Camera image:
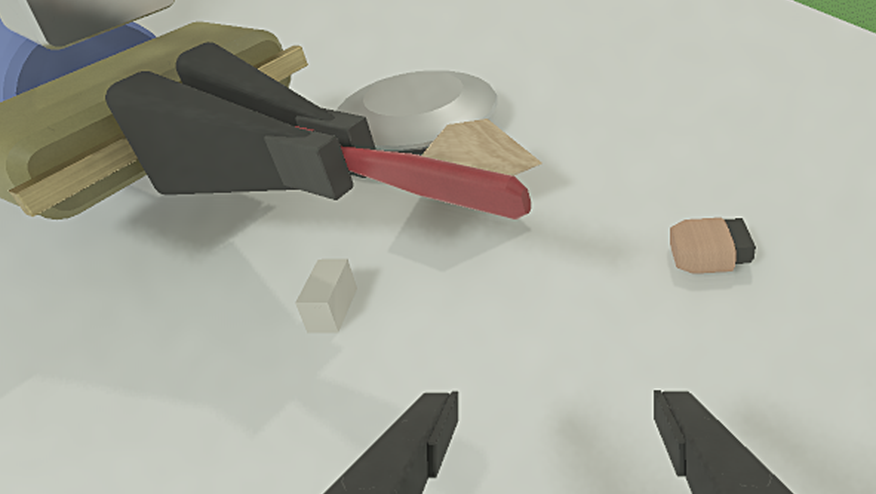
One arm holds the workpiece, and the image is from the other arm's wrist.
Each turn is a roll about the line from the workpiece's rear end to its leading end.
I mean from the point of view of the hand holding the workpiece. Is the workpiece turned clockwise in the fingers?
yes
